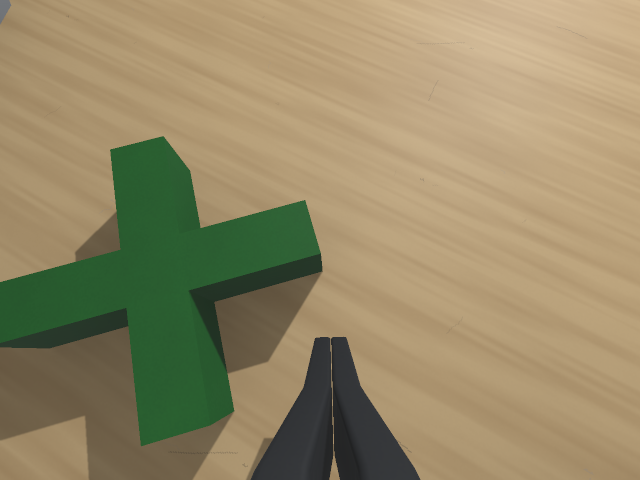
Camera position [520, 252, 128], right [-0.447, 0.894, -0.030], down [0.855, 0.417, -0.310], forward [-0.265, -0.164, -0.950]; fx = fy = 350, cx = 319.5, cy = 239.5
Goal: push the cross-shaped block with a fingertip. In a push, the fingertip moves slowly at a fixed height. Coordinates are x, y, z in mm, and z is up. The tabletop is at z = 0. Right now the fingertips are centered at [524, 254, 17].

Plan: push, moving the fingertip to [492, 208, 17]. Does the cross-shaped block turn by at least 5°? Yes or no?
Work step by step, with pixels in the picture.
The push goes from [331, 368] to [252, 216].
In the picture, it goes mostly up.
The center of mass is at [171, 277]. Projected to the push's height, it's at [164, 274].
The push's line passes right of the center of mass.
Pushing up, right of the center of mass, turns it counterclockwise.
Answer: Yes
